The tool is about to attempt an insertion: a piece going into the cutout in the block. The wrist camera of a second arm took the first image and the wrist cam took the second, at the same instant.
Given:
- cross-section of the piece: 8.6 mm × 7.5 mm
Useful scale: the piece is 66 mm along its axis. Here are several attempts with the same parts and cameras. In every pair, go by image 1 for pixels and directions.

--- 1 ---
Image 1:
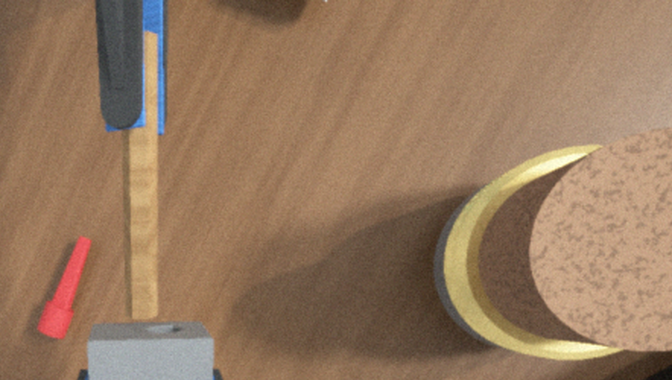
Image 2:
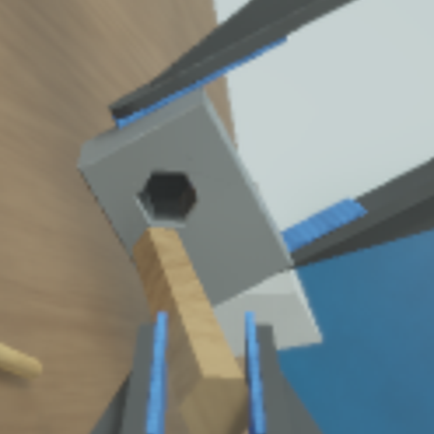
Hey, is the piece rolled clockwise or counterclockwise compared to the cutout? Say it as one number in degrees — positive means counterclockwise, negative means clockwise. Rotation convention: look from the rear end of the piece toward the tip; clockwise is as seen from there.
-5
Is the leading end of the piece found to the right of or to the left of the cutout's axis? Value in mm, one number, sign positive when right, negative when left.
-6
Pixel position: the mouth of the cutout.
[164, 328]
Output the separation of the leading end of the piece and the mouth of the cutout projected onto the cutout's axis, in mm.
3 mm

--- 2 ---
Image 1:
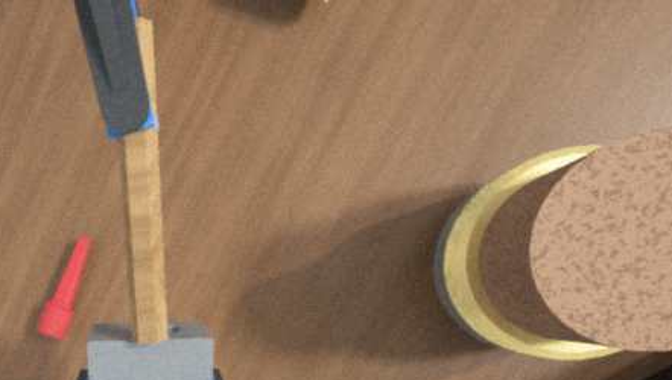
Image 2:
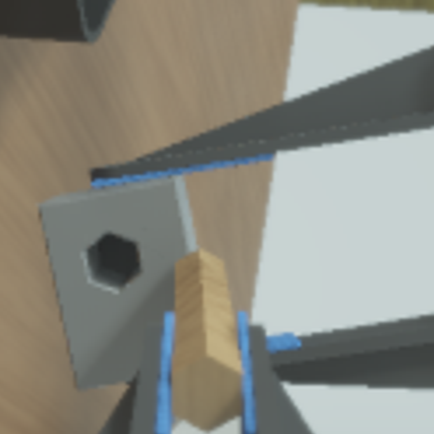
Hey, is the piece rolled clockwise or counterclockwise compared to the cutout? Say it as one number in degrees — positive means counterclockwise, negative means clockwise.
-11
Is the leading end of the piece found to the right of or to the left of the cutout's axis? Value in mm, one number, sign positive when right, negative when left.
-4
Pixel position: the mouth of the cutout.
[164, 328]
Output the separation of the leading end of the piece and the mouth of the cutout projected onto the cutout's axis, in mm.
0 mm

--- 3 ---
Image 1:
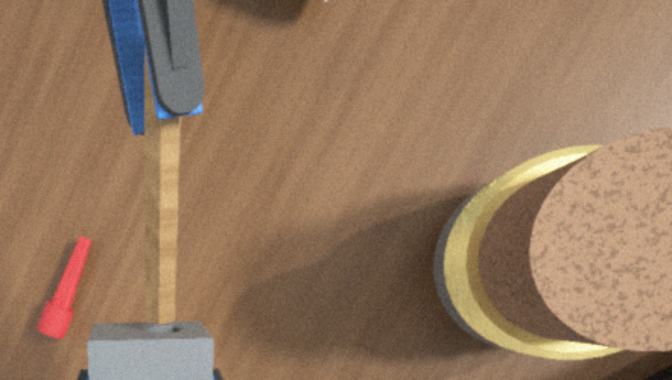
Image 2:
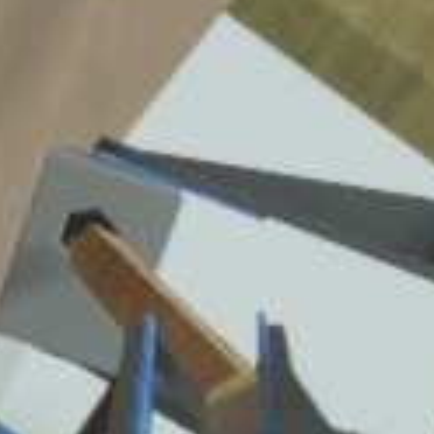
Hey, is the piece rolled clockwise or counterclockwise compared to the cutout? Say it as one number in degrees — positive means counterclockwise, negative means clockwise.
21
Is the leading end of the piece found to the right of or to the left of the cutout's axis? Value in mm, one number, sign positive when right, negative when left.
-1
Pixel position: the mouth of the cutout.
[164, 328]
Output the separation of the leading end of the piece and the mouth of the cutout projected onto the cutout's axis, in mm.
3 mm
